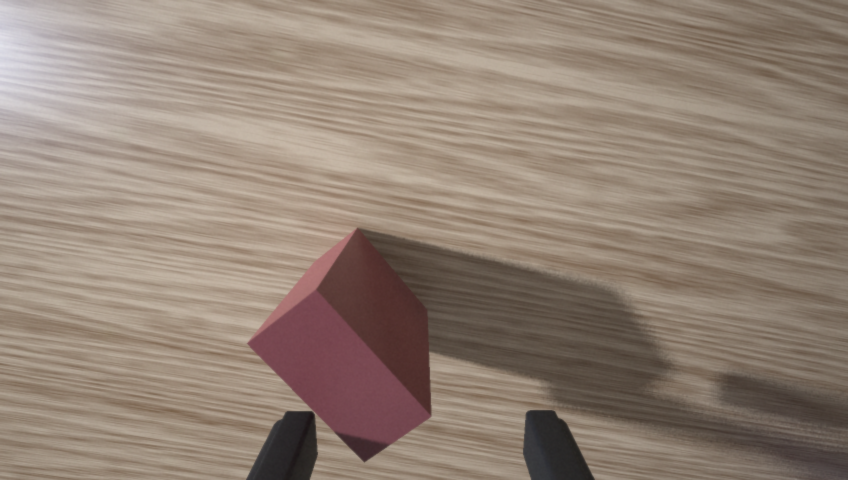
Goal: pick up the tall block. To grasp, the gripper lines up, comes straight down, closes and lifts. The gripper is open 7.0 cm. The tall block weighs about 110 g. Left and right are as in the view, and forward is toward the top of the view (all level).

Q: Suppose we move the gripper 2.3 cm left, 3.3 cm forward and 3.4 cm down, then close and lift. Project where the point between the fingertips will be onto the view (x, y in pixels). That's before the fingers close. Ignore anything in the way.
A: (361, 303)

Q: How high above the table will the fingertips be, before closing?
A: 4.1 cm

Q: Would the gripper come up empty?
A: No.
